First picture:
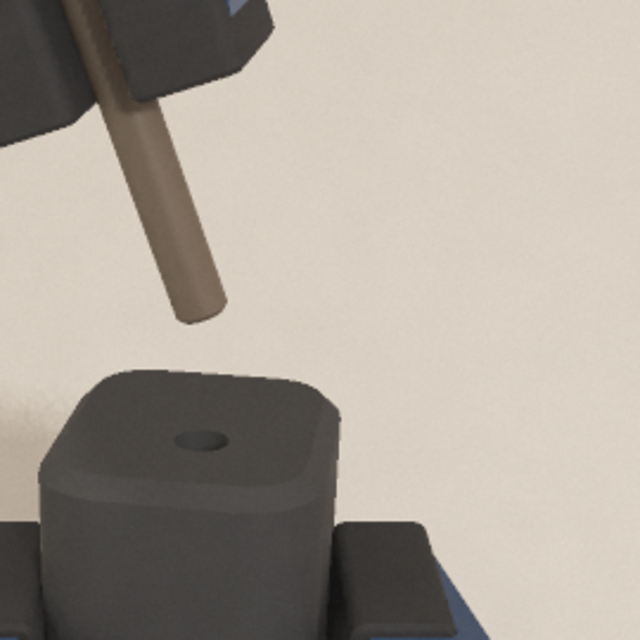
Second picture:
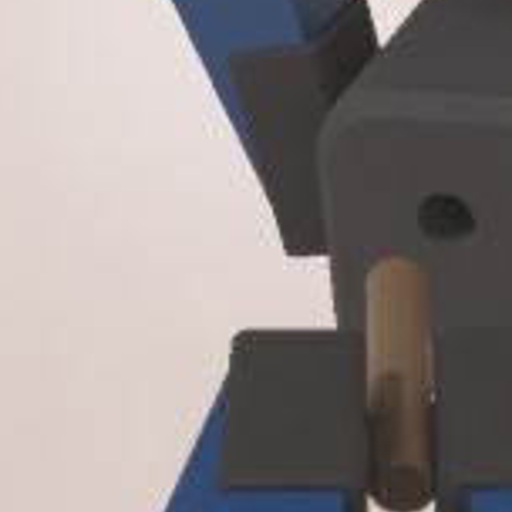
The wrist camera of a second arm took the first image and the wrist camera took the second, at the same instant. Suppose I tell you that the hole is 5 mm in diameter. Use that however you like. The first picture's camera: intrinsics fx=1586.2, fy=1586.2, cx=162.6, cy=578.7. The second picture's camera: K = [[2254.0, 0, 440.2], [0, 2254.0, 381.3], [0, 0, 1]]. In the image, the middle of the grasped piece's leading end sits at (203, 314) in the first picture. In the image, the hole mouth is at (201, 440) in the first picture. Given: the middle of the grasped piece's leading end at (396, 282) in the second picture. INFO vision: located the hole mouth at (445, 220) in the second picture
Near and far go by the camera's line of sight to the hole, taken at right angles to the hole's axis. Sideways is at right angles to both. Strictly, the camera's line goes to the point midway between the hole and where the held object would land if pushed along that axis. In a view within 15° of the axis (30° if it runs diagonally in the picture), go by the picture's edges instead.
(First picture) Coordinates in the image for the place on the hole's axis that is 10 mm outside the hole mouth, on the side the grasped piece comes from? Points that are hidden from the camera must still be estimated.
(203, 335)
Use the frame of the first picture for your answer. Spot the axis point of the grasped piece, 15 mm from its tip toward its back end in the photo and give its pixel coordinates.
(144, 148)
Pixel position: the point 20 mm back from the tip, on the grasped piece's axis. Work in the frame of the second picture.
(400, 409)
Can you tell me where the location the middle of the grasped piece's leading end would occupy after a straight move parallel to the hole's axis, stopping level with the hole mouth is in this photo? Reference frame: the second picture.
(443, 211)
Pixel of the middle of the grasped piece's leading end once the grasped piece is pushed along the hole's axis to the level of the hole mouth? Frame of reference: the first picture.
(201, 444)
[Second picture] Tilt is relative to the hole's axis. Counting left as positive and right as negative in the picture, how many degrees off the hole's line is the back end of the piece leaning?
-15°
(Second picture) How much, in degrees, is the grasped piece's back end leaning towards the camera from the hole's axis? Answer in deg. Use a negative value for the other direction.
13
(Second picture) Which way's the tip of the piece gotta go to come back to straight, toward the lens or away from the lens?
Toward
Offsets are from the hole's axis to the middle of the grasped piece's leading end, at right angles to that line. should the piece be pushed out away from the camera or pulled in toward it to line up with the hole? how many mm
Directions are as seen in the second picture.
pushed out away from the camera, 1 mm
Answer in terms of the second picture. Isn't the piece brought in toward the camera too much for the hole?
Yes
